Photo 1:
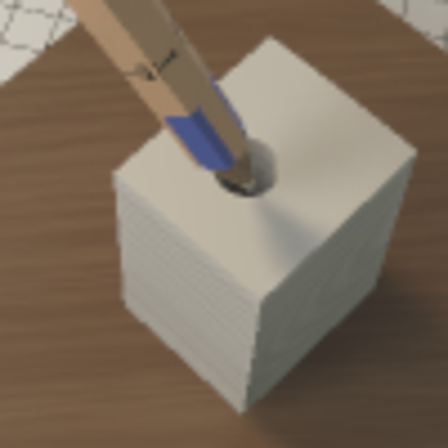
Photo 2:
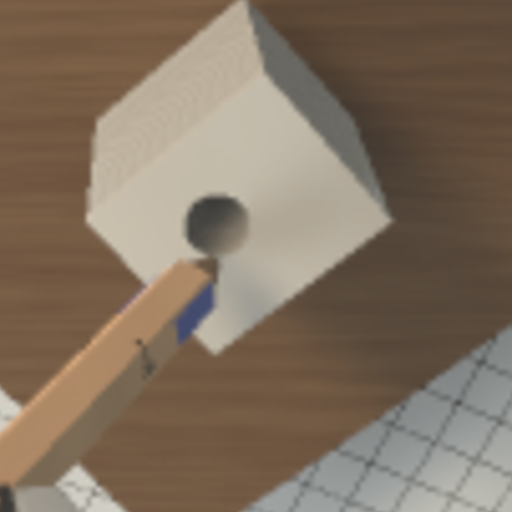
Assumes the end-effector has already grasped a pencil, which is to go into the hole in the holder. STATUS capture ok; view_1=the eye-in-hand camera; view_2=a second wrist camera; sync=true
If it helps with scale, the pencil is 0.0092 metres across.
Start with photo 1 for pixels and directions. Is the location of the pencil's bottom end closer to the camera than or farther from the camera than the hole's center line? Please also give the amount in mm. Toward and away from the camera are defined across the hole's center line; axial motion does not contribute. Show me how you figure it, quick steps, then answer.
Photo 1: leading end at [250, 188], hole at [246, 166]
Photo 2: leading end at [218, 257], hole at [217, 226]
Let g be the gap along the axis, d the offset away from photo 1's camera, and s the offset to the right in photo 1
s ≈ 0.9 mm
In photo 1 it looks -2.9 mm out along the axis: 0.52 g + 0.85 d = -2.9
In photo 2 it looks 4.5 mm out along the axis: 0.39 g - 0.88 d + 0.27 s = 4.5
Solving: g = 1.4 mm, d = -4.2 mm
=> Closer, 4.2 mm

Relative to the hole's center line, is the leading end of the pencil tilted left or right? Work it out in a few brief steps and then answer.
Leading end at [250, 188]
30 mm back along its center line: [170, 75]
If it were straight, that would be at [262, 64]
The difference has a component of 91.1 px left
At about 8.24 px/mm, that's 91.1 / 8.24 = 11.1 mm
Its rear end leans asin(11.1 / 30) = 22° that way, so its leading end points right
=> Right

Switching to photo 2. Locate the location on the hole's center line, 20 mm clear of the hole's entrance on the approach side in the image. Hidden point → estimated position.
[223, 285]

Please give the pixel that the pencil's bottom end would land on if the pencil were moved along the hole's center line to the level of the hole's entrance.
[217, 253]

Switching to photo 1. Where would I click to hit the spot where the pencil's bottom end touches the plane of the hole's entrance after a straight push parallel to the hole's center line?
[250, 192]

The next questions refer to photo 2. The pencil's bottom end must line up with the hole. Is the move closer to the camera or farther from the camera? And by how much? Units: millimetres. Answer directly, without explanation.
Closer, 4.3 mm
